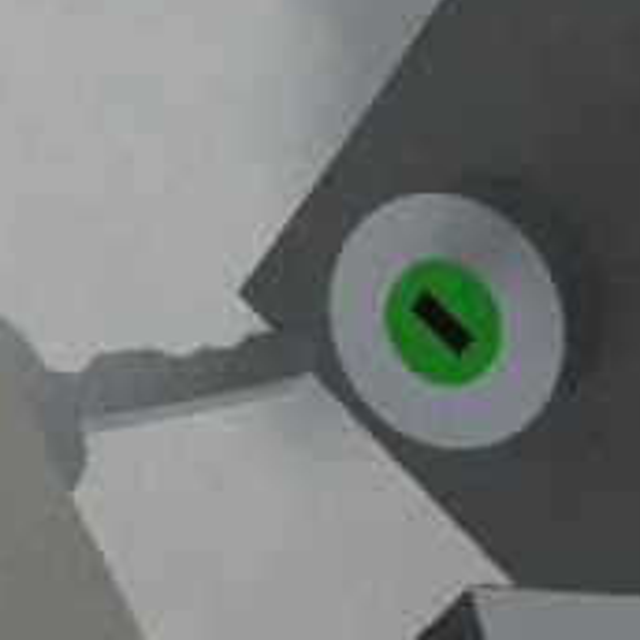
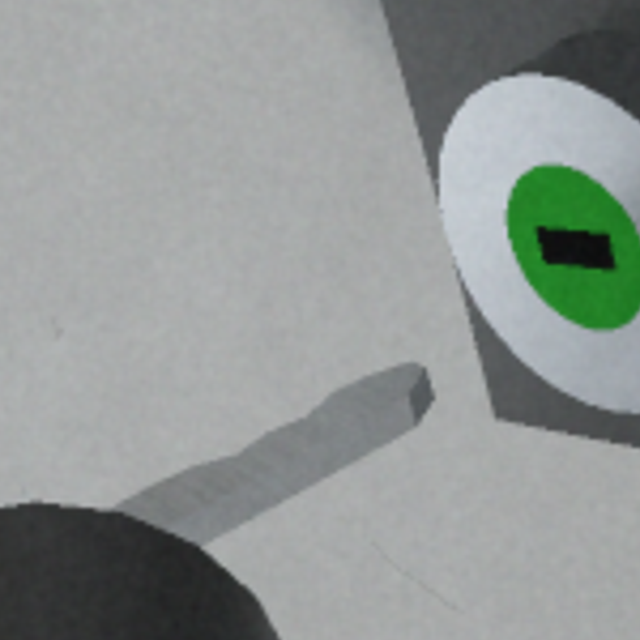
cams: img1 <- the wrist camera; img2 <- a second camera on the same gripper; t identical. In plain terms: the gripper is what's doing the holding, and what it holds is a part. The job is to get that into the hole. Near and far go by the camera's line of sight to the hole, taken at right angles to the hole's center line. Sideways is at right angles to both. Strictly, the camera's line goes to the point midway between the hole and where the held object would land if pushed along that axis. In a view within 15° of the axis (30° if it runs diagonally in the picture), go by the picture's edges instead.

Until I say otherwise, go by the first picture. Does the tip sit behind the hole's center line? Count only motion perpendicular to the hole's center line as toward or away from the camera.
yes
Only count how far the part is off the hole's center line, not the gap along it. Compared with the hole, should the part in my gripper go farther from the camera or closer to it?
It should go closer to the camera.
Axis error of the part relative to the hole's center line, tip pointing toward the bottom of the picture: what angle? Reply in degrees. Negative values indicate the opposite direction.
11
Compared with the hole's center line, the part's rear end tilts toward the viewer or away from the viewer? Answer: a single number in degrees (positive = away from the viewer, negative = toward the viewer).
5
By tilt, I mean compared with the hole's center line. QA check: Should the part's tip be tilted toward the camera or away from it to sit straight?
The tip should be tilted 5° away from the camera.
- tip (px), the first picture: (303, 352)
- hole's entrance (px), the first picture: (442, 323)
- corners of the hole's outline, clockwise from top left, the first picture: (425, 288), (475, 337), (458, 357), (409, 308)
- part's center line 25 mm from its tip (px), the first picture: (75, 395)
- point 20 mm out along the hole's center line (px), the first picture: (315, 392)
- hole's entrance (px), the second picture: (576, 248)
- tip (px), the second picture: (422, 379)
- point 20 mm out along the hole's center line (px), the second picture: (373, 387)
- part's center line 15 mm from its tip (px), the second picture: (235, 482)
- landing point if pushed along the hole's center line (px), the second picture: (531, 303)
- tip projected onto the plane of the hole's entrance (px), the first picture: (375, 316)
